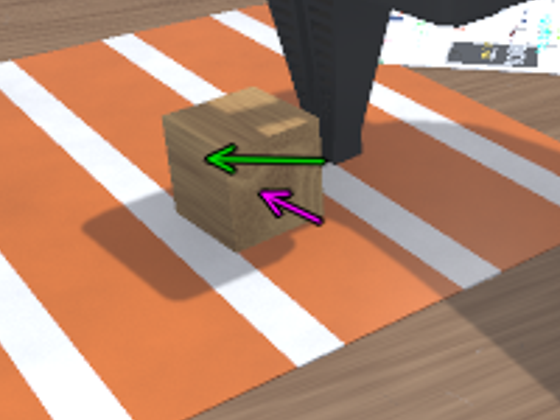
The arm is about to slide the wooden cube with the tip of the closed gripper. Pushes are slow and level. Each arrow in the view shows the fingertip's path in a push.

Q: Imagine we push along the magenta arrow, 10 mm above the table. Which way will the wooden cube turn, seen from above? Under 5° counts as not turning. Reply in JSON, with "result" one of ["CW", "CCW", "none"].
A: {"result": "none"}
